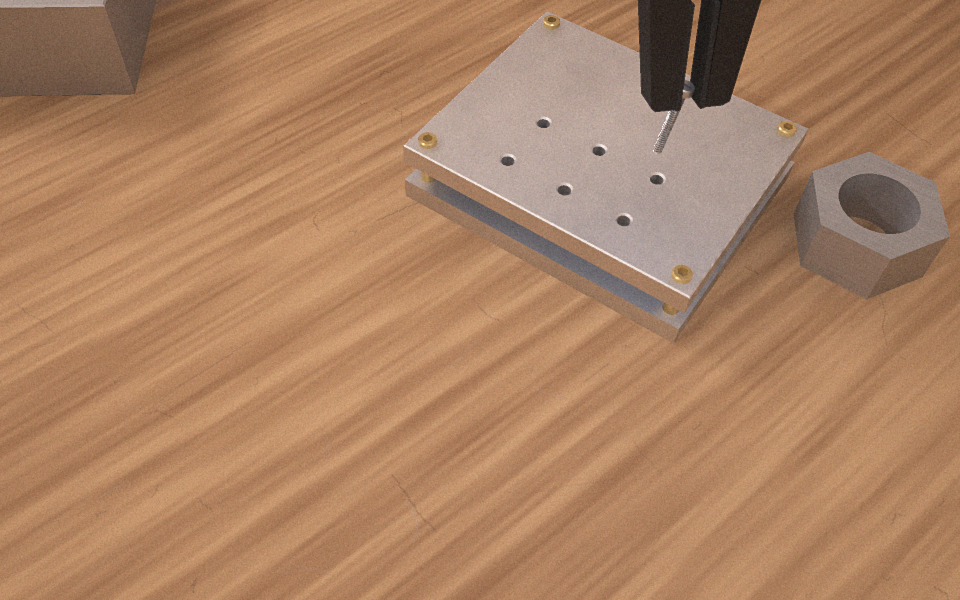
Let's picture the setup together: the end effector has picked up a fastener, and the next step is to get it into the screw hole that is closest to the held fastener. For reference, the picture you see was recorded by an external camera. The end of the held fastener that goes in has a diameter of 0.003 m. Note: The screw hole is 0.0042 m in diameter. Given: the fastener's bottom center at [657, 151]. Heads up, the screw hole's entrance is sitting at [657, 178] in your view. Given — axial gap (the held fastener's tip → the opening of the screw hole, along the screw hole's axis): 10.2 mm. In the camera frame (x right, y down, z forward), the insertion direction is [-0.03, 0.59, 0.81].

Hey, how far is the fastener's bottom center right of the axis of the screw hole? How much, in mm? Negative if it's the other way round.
-2.1

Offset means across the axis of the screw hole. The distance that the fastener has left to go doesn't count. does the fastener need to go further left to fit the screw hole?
no

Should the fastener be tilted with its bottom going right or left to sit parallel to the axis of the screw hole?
right

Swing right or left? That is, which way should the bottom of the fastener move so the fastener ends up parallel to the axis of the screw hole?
right

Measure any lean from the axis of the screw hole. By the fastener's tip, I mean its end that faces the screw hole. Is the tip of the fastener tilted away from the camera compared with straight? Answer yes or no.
no

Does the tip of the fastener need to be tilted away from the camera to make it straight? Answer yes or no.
yes
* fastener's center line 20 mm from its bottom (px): [679, 98]
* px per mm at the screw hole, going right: 3.3
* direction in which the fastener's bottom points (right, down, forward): [-0.18, 0.62, 0.76]
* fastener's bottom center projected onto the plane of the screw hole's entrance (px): [650, 174]
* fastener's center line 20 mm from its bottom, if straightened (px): [670, 100]
